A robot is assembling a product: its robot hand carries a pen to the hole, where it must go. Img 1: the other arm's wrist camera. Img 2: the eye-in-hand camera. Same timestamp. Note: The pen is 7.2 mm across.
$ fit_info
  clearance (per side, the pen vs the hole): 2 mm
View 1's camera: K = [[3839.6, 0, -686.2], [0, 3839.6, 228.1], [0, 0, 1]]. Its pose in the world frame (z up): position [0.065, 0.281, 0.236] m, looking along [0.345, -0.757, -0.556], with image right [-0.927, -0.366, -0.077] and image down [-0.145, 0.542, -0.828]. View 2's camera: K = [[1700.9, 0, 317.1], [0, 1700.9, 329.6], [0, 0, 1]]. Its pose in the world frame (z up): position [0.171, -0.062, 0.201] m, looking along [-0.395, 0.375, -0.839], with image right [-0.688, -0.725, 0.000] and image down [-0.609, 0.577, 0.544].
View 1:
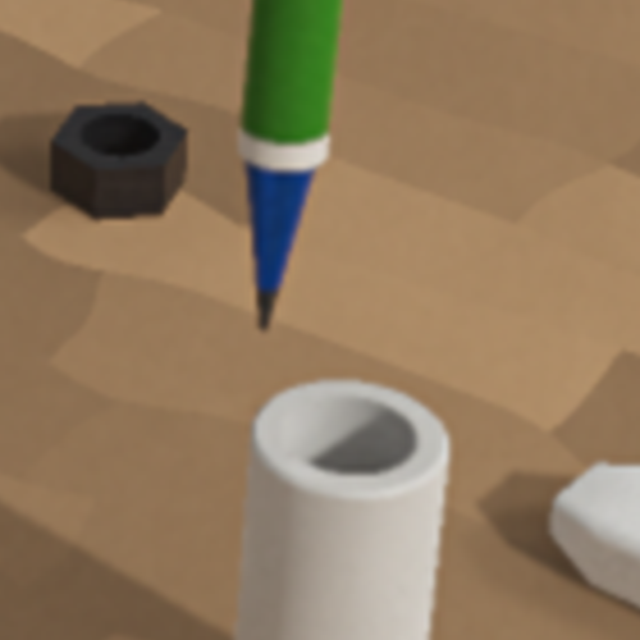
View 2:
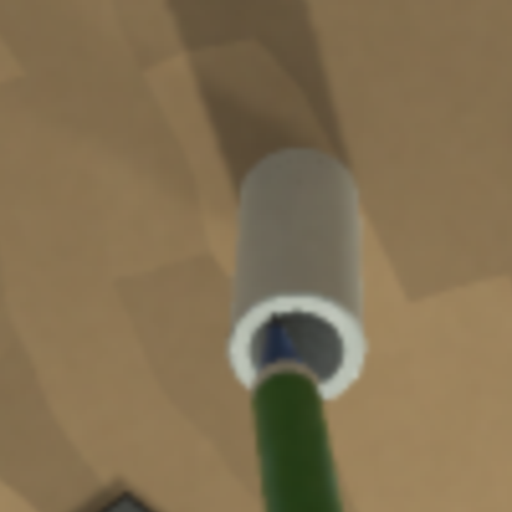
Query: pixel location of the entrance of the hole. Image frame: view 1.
x=349, y=435

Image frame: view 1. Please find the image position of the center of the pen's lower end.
x=263, y=329

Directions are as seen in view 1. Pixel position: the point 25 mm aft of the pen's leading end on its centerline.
x=291, y=59

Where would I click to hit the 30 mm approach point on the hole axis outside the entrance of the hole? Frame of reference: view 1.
x=376, y=133

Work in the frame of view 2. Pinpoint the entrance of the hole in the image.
x=296, y=351

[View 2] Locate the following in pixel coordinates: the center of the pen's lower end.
x=272, y=315

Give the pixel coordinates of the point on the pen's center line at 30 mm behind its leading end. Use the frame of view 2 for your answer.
x=296, y=461

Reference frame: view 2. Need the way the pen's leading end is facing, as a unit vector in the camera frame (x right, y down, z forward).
[-0.10, -0.47, 0.88]

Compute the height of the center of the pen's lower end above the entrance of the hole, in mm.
6.3 mm

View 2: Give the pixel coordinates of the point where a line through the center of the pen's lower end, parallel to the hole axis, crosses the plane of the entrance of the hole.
x=274, y=285

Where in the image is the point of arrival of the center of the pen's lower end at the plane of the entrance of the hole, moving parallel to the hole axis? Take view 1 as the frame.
x=258, y=389

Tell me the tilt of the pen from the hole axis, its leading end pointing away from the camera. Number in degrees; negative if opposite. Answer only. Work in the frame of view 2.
5

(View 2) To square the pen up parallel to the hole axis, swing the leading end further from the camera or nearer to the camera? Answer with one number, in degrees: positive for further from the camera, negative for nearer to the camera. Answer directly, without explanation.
-5

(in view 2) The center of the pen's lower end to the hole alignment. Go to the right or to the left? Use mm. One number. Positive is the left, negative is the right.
-2.8

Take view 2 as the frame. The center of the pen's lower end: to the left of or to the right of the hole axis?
left

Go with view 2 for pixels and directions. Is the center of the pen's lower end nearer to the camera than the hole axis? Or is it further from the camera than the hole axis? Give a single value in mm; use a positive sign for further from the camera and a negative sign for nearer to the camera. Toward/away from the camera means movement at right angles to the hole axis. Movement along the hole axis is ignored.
-8.9

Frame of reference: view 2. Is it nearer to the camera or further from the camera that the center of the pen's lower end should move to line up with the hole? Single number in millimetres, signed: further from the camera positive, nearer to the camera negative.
8.9

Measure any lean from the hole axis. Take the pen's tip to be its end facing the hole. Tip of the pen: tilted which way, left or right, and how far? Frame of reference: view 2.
5° to the left

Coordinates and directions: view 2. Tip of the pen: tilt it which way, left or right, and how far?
5° to the right

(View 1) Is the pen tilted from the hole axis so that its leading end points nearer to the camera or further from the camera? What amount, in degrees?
nearer, 7 deg

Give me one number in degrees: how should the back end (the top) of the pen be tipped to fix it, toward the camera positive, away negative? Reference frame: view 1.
+7°
